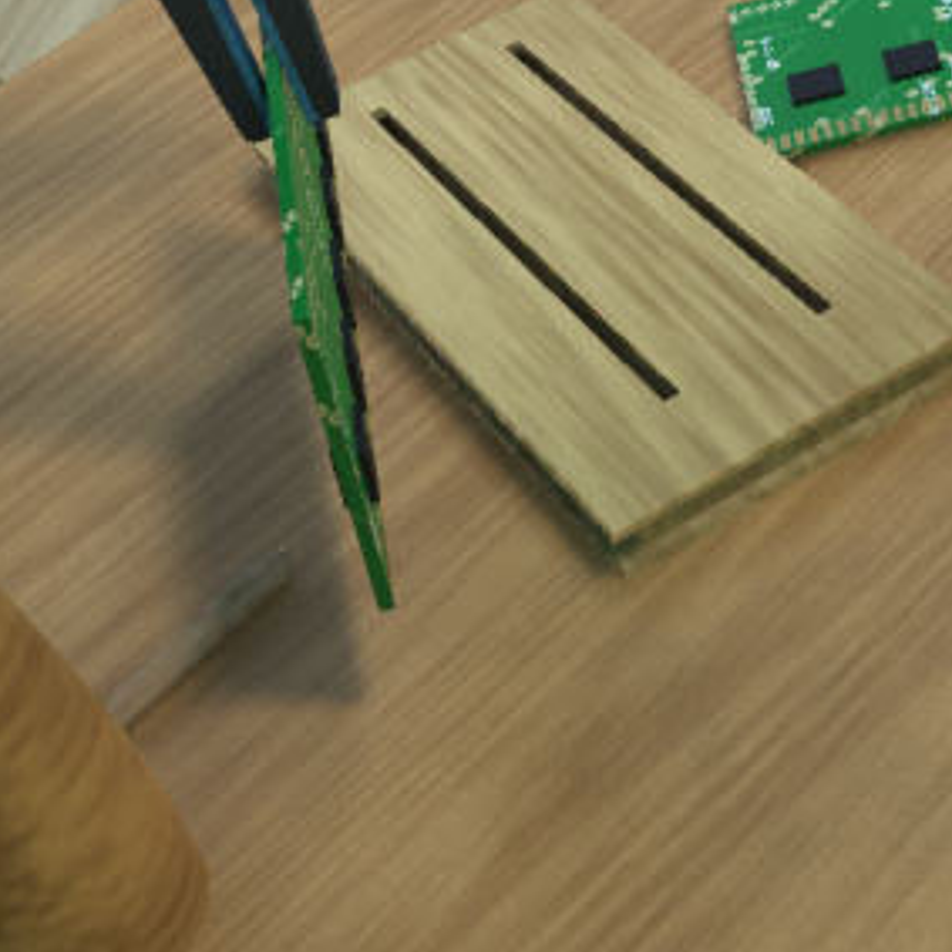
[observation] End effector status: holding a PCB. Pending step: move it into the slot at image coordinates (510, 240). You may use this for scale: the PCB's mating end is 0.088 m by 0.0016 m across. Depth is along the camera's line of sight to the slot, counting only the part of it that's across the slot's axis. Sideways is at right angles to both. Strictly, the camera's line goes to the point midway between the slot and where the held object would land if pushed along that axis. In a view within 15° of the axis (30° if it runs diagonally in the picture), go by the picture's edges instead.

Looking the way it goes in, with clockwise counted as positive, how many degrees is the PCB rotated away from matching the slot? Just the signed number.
+20

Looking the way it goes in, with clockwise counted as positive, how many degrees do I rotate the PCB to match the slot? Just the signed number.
-20

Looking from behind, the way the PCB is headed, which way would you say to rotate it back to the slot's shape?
Counterclockwise.

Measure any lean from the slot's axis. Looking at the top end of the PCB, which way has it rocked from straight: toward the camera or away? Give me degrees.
Toward the camera, 6°

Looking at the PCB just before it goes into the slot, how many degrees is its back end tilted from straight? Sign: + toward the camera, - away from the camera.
+6°

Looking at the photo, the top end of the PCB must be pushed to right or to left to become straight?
left

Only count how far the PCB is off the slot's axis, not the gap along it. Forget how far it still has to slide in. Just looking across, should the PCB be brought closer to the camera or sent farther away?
farther away

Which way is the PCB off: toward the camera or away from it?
Toward the camera, 26.1 mm.

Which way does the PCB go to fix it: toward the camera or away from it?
Away from the camera, 26.1 mm.

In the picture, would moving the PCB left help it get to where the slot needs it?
No

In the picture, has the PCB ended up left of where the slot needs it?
Yes

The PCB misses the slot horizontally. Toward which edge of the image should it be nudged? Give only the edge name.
right
